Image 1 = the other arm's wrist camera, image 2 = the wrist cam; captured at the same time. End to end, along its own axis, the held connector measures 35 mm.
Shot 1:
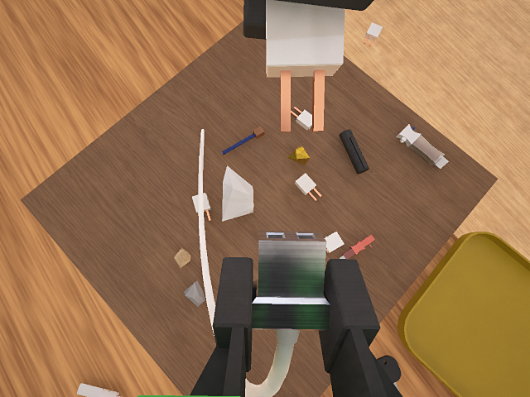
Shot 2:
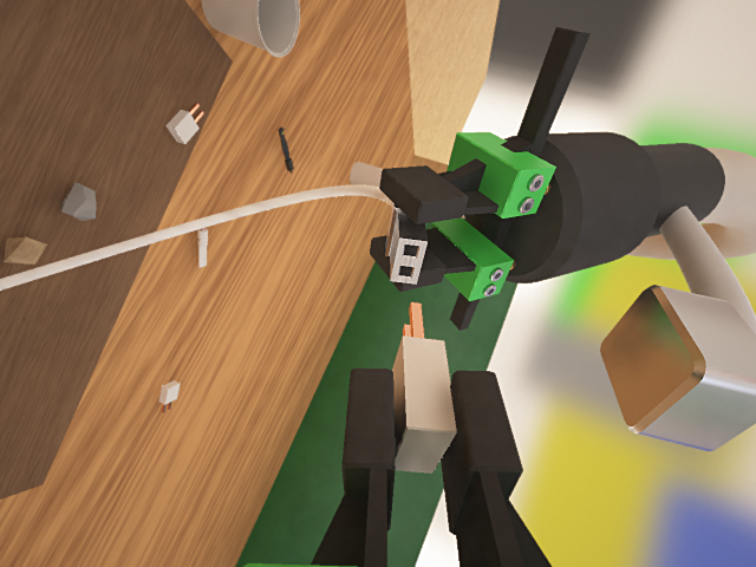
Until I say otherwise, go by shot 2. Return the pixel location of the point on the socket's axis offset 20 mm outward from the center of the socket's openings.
(411, 305)
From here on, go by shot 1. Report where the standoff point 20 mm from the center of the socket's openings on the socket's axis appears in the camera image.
(293, 158)
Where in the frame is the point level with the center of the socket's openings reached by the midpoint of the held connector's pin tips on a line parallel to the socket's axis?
(296, 234)
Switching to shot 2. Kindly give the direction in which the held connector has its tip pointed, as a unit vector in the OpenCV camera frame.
[0.02, -0.66, 0.75]
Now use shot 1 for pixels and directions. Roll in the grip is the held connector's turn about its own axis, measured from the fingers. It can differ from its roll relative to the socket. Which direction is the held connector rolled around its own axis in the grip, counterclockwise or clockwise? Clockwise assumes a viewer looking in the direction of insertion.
Clockwise
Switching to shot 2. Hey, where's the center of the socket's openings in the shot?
(408, 262)
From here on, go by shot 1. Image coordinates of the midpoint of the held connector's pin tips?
(301, 131)
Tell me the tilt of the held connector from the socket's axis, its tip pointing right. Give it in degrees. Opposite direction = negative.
2
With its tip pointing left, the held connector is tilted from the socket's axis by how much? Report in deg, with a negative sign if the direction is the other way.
-2
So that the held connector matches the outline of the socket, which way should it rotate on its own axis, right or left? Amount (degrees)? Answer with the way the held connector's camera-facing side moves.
1° right
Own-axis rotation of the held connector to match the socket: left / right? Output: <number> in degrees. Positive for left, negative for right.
-1
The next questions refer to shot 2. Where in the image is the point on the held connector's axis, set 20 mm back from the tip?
(416, 384)
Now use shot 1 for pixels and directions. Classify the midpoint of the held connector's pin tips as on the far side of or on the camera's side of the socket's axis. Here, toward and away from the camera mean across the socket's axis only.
Far side
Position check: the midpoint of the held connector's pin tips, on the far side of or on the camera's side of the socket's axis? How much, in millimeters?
1 mm to the far side
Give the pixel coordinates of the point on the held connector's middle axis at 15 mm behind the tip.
(302, 66)
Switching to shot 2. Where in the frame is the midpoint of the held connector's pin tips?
(411, 317)
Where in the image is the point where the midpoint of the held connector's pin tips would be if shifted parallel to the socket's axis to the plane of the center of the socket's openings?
(406, 257)
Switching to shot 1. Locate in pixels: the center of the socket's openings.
(290, 235)
